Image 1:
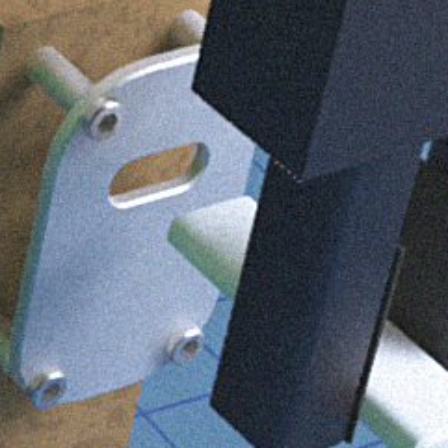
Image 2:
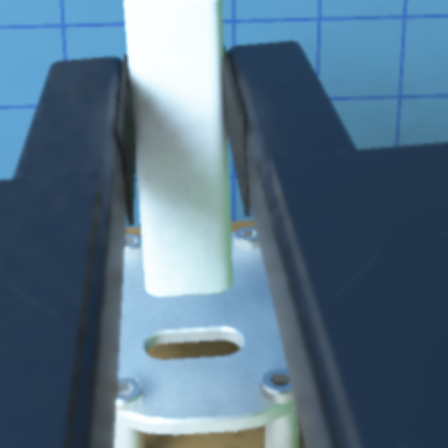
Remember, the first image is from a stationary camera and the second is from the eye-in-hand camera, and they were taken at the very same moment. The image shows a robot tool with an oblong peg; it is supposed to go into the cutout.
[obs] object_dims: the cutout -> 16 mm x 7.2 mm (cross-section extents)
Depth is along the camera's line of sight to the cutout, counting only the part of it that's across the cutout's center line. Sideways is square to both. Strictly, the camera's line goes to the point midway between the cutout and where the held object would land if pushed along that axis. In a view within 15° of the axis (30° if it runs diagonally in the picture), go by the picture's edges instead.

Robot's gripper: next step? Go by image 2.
It's lined up and straight, so guide it straight in.
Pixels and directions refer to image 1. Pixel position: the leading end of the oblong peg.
[207, 218]
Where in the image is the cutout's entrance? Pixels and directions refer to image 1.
[159, 174]
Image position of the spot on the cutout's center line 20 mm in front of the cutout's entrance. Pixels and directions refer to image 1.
[253, 261]
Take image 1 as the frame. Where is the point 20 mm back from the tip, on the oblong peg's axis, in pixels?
[305, 307]
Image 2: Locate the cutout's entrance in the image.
[193, 343]
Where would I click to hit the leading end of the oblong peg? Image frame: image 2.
[189, 288]
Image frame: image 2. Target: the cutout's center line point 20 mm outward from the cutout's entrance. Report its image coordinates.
[186, 234]
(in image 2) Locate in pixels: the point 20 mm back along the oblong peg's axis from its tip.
[183, 174]
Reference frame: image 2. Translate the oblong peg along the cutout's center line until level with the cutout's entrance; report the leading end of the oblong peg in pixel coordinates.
[193, 343]
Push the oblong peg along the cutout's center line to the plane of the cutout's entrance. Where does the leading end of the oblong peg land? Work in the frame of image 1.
[159, 174]
